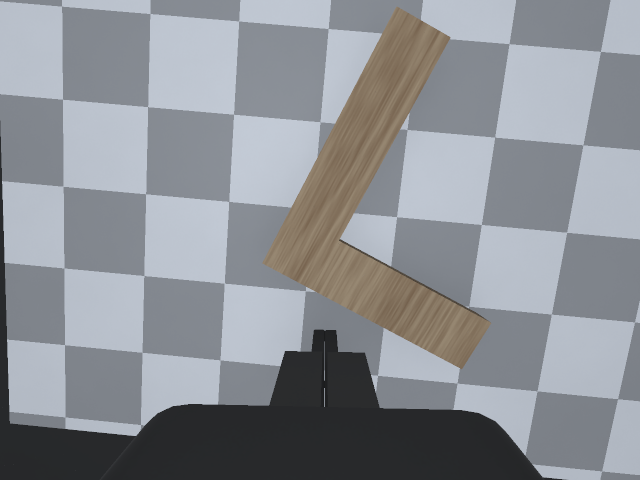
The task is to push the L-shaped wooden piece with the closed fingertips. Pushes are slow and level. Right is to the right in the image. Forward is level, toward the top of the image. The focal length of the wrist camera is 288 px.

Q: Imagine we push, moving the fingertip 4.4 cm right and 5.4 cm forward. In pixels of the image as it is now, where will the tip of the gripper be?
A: (410, 246)

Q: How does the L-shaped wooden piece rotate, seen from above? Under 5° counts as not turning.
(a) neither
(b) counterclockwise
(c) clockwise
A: b

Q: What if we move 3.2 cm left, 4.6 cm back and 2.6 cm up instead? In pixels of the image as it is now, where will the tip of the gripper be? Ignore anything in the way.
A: (256, 466)

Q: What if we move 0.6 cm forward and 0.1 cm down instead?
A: (324, 334)
